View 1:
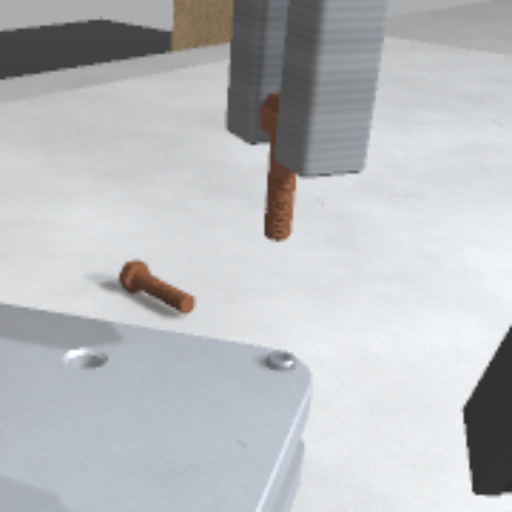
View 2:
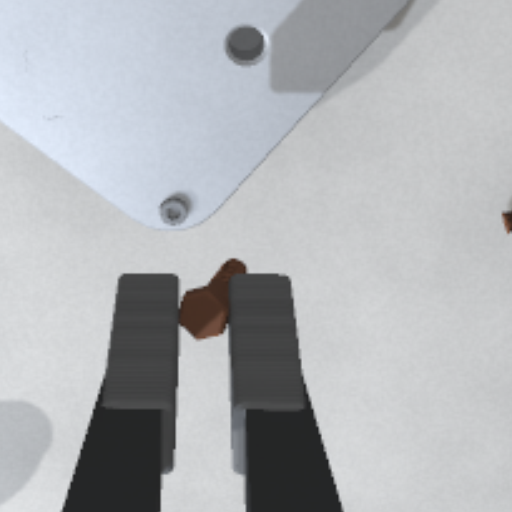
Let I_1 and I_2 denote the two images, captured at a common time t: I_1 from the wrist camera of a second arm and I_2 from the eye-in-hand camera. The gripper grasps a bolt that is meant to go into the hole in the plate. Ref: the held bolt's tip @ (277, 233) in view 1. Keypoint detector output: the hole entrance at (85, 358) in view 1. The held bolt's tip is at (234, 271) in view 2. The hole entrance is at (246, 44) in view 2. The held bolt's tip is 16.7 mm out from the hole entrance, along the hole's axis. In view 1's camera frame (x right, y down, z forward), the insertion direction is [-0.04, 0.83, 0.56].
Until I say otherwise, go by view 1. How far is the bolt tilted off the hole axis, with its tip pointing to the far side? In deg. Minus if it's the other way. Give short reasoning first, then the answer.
If it were straight, the bolt would be seen about 71° from end-on
It's seen about 54° from end-on
Its back end leans 71 - 54 = 17° to the near side, so its tip points to the far side
So: 17
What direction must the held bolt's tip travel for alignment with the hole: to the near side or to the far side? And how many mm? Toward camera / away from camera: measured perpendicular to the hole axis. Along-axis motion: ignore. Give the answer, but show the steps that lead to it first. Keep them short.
View 1: tip at (277, 233), hole at (85, 358)
View 2: tip at (234, 271), hole at (246, 44)
Let g be the gap along the axis, d the offset away from view 1's camera, and s the offset to the right in view 1
s ≈ 27.2 mm
In view 1 it looks 17.8 mm out along the axis: 0.9 g + 0.44 d - 0.05 s = 17.8
In view 2 it looks -7.0 mm across the axis (right is positive): 0.84 d - 0.55 s = -7.0
Solving: g = 16.7 mm, d = 9.5 mm
So: near side, 9.5 mm
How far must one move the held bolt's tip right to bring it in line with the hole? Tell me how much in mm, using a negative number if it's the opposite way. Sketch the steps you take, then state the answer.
Tip at (277, 233), hole at (85, 358)
Gap along the axis ≈ 16.7 mm
Pushed straight in, it lands at (267, 338)
Its miss has a component of 180.3 px right
Scale that way ≈ 6.62 px/mm
Offset = 180.3 / 6.62 = 27.2 mm
So: -27.2
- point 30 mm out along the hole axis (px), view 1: (81, 148)
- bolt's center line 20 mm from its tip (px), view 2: (201, 316)
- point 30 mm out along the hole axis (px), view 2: (258, 116)
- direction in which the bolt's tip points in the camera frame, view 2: [0.24, -0.23, 0.94]
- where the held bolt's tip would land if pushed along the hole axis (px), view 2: (230, 222)
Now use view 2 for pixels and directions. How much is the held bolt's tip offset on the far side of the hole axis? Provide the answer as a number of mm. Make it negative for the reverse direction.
28.3
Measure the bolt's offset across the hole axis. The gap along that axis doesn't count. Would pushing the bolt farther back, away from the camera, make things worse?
Yes
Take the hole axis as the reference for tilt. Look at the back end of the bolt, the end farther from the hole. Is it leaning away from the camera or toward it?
Toward it
